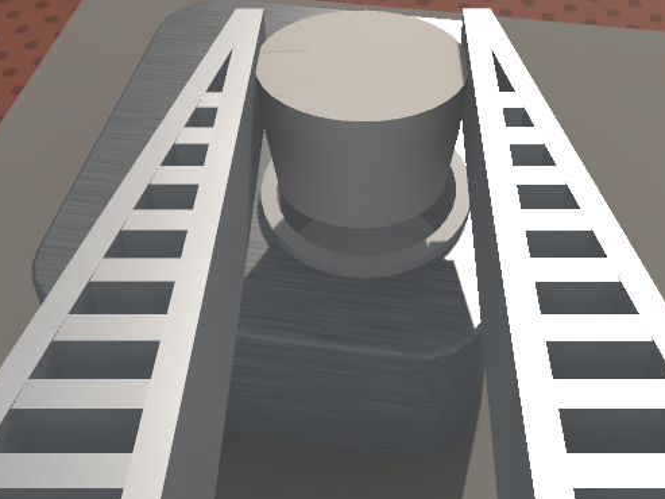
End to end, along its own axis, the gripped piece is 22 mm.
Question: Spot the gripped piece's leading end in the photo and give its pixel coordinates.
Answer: (361, 173)
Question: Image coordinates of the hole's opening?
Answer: (366, 185)
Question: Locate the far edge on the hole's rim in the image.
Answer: (364, 124)
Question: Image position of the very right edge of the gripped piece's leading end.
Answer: (445, 172)
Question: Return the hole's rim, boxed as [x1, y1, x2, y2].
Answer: [277, 124, 456, 256]
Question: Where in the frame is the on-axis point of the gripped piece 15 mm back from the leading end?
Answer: (362, 98)
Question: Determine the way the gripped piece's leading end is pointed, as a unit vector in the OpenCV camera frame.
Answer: [-0.02, 0.86, 0.51]
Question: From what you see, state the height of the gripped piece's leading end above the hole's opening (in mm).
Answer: 10.2 mm
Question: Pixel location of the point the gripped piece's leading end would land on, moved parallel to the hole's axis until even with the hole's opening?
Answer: (362, 213)
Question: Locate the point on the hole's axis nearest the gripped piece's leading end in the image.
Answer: (365, 145)
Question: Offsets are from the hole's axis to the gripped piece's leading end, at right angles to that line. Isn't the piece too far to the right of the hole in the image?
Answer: No
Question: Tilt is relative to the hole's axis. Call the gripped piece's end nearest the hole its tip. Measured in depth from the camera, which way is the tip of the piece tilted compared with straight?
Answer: Toward the camera
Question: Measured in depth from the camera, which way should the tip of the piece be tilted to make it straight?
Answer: Away from the camera
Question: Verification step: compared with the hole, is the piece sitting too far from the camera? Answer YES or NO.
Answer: NO
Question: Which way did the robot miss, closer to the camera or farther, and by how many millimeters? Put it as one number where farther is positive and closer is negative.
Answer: -6.7 mm
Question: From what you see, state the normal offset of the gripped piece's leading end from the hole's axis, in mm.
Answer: 6.7 mm
